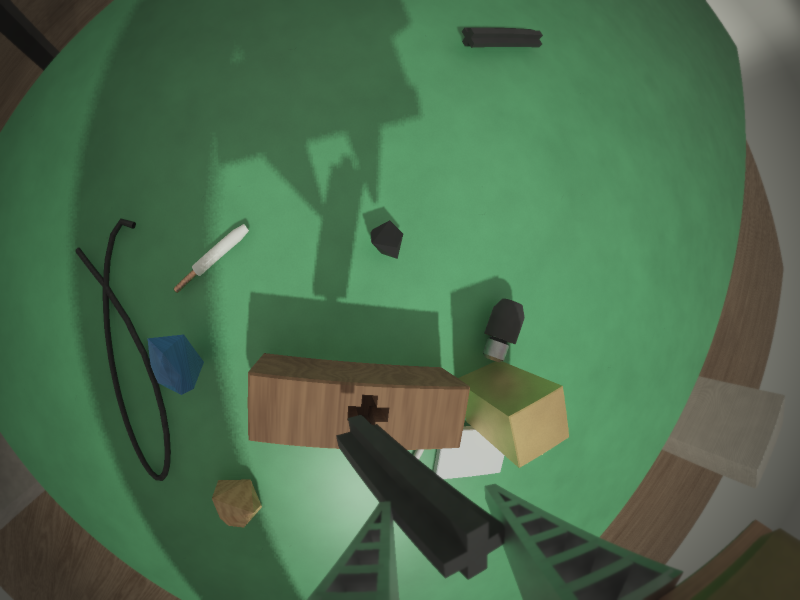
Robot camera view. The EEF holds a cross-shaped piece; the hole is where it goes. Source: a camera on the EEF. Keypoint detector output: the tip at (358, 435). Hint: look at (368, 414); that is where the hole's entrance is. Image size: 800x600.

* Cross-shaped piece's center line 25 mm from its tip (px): (383, 463)
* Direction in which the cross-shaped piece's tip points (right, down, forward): [-0.46, 0.00, 0.89]
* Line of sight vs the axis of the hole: 24°
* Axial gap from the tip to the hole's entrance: 23 mm
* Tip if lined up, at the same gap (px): (376, 435)
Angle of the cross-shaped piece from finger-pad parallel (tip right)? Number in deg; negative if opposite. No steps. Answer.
-24
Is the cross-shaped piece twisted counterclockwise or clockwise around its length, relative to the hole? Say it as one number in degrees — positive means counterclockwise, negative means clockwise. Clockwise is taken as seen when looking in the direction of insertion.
14
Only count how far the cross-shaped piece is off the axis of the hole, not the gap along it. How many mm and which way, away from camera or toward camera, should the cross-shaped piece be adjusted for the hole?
2 mm away from the camera.
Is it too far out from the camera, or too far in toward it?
Too far in toward the camera, 2 mm.
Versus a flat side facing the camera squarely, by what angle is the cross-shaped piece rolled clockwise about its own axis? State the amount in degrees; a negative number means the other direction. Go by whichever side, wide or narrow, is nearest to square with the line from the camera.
27
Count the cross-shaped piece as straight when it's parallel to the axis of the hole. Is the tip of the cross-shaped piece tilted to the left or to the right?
The tip is tilted to the left.
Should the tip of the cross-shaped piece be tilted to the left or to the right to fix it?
The tip should be tilted to the right.
